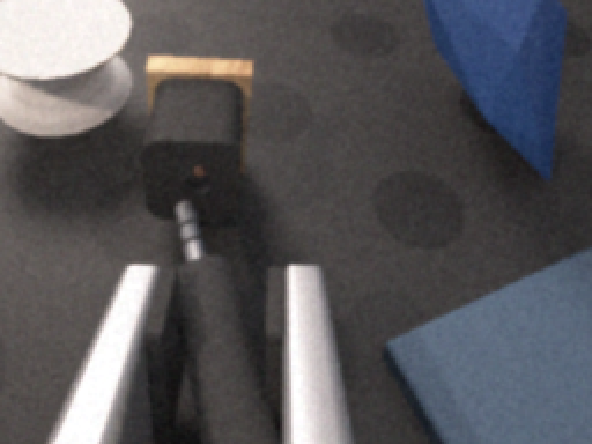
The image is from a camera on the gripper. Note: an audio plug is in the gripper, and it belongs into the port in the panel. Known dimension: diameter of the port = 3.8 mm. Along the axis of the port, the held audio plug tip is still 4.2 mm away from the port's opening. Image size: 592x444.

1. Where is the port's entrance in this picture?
(199, 187)
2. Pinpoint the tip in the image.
(184, 205)
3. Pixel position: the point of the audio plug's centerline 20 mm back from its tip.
(208, 307)
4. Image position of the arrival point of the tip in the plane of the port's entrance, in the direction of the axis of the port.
(186, 187)
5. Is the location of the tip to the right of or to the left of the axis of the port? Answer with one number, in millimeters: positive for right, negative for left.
-2.3
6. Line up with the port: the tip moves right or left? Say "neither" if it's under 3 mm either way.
neither
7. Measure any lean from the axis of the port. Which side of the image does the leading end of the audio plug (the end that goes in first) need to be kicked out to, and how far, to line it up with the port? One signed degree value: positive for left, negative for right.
-17°
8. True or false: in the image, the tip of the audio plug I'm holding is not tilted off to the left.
False
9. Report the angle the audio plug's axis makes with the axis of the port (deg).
17
